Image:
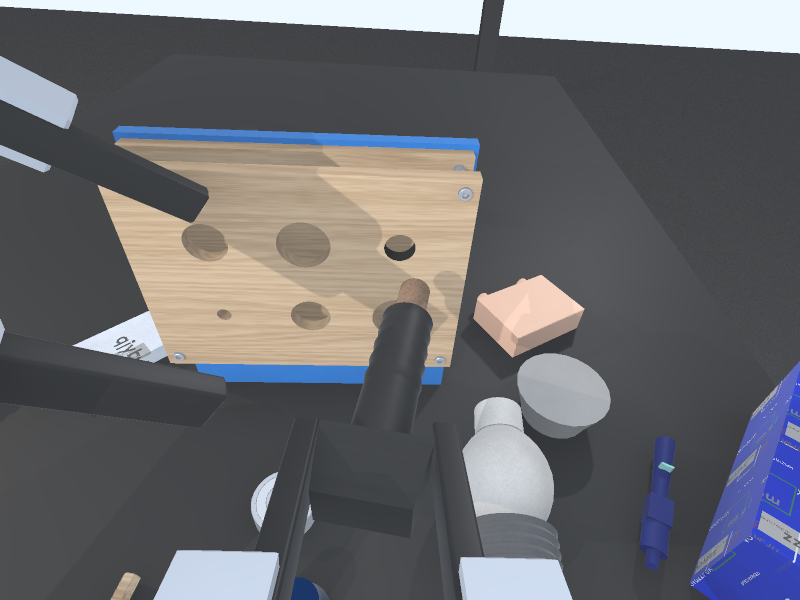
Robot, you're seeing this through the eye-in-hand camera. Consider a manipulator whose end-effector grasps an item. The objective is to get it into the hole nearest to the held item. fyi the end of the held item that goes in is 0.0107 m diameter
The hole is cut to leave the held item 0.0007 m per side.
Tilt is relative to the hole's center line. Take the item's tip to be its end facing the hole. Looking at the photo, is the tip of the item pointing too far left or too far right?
It's pointing too far right.

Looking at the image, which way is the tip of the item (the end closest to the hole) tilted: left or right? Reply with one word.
right

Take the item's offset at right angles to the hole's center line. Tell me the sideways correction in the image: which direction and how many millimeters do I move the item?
Left, 4.8 mm

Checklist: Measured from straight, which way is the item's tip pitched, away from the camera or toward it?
The tip is pitched 4° away from the camera.

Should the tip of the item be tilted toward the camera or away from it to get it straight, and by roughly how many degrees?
Toward the camera, 4°

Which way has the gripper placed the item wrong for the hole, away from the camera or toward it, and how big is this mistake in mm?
Away from the camera, 3.5 mm.
